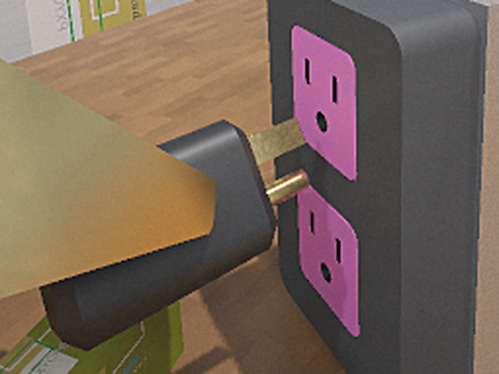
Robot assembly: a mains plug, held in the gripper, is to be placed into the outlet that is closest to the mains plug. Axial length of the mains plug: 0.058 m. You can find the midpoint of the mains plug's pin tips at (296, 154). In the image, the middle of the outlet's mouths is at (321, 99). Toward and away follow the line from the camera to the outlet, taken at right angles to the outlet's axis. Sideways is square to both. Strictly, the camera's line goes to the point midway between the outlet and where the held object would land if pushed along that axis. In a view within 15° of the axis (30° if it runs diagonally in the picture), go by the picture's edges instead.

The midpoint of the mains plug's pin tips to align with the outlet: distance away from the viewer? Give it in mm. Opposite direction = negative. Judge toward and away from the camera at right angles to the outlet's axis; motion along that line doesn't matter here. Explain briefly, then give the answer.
Leading end at (296, 154), outlet at (321, 99)
Gap along the axis ≈ 7.5 mm
Pushed straight in, it lands at (322, 145)
Its miss has a component of 11.8 px away from the viewer
Scale that way ≈ 1.84 px/mm
Offset = 11.8 / 1.84 = 6.4 mm
Answer: -6.4
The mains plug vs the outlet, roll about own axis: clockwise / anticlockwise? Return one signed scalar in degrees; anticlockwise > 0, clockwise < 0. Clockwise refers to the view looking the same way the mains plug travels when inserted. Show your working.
Across its leading end, its midline runs from (284, 121) to (308, 187)
Matched to the outlet, that would run from (293, 123) to (298, 183)
So it's rolled about 32° anticlockwise
Answer: 32
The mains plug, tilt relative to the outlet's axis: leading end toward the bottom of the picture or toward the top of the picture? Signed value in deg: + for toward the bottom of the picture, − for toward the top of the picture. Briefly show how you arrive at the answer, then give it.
Leading end at (296, 154)
10 mm back along its center line: (260, 170)
If it were straight, that would be at (258, 167)
The difference has a component of 4.1 px toward the bottom of the picture
At about 4.51 px/mm, that's 4.1 / 4.51 = 0.9 mm
Its back end leans asin(0.9 / 10) = 5° that way, so its leading end points toward the top of the picture
Answer: -5
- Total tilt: 6°
